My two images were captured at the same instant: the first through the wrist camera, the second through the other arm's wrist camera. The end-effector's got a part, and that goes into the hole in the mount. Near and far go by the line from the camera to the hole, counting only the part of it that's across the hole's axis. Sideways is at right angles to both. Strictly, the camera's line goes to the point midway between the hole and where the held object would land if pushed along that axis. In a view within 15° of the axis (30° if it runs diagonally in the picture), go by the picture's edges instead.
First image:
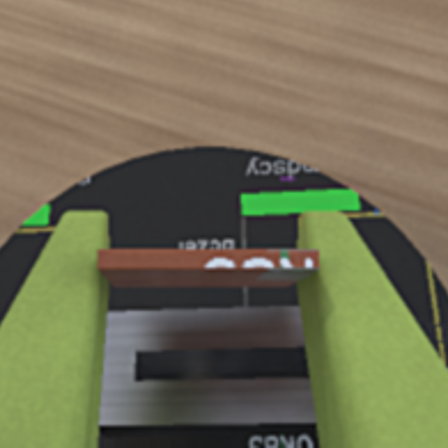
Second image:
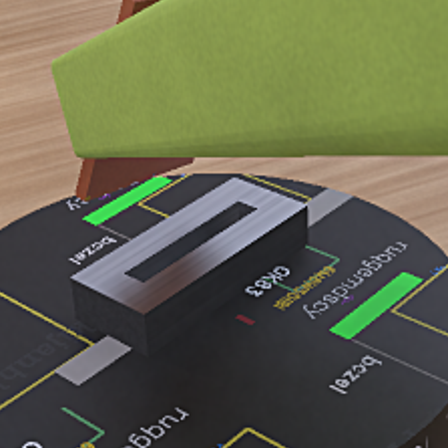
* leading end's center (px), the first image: (200, 278)
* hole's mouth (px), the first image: (225, 363)
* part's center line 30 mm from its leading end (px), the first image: (208, 260)
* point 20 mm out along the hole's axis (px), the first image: (204, 319)
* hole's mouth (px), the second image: (193, 239)
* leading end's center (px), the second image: (136, 179)
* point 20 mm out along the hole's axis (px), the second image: (185, 120)
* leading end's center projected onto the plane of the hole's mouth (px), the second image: (140, 227)
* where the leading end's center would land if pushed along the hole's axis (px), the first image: (209, 298)
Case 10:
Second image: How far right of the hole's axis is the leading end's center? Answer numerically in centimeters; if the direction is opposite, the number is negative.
-0.8
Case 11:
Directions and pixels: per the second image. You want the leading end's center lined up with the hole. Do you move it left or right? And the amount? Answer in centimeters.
right, 0.8 cm
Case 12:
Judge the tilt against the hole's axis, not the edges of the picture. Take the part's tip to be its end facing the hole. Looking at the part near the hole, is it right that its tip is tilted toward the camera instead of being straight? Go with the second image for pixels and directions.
No
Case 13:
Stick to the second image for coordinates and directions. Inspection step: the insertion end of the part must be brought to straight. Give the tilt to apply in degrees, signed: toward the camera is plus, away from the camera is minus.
3.8°
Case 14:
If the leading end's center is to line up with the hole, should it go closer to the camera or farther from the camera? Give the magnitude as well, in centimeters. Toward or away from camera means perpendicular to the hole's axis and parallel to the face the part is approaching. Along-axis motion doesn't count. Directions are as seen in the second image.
closer, 0.5 cm
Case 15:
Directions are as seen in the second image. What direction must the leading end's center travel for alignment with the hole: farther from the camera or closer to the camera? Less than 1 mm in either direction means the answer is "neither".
closer
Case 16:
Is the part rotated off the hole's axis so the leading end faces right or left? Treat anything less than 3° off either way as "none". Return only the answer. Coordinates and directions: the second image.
left
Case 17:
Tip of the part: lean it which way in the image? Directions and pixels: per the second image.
Right
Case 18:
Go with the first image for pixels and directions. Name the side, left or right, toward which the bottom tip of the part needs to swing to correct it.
right
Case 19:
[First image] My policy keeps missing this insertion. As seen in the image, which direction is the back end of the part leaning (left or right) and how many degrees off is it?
Right, 2.6 degrees
